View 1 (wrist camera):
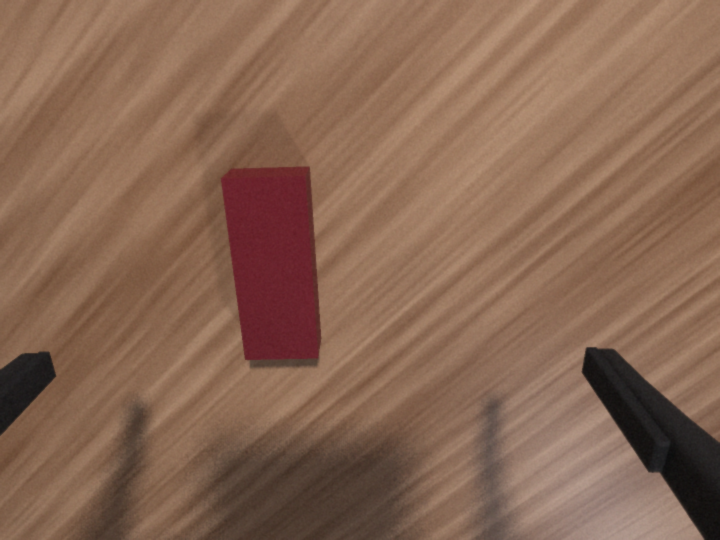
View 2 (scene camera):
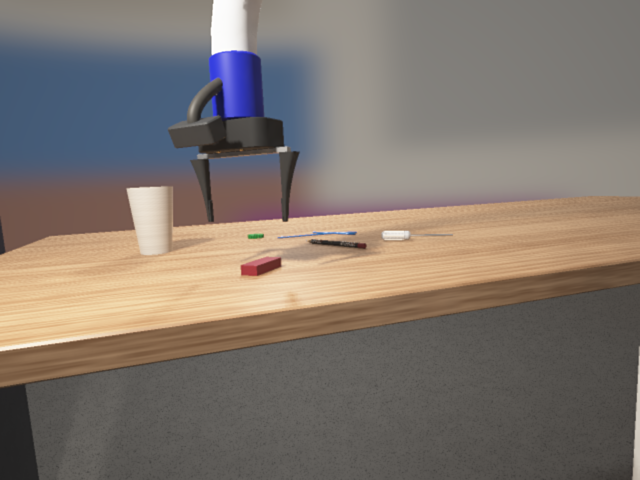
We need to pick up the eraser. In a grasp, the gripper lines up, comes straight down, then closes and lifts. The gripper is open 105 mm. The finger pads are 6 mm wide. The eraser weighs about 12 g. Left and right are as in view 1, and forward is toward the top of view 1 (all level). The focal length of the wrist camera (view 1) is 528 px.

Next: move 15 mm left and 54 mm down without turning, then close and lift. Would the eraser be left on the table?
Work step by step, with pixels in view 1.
Open fingertips: (100, 261) and (459, 257)
Their height above the table: 7 mm
Way in: clear.
The fingers overlap it by 5 mm from their tips.
Width at the pads: 21 mm
Once gripped, the pads press on it head-on.
Weight: about 12 g
Center of mass: (276, 266), 3 mm horizontally from the middle of where it's gripped
The pads can hold that.
Answer: No

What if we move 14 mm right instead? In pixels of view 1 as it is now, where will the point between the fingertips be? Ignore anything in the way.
(385, 361)

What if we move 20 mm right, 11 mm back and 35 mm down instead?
(402, 323)

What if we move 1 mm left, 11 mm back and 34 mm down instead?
(325, 326)

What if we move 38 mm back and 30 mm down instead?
(330, 420)
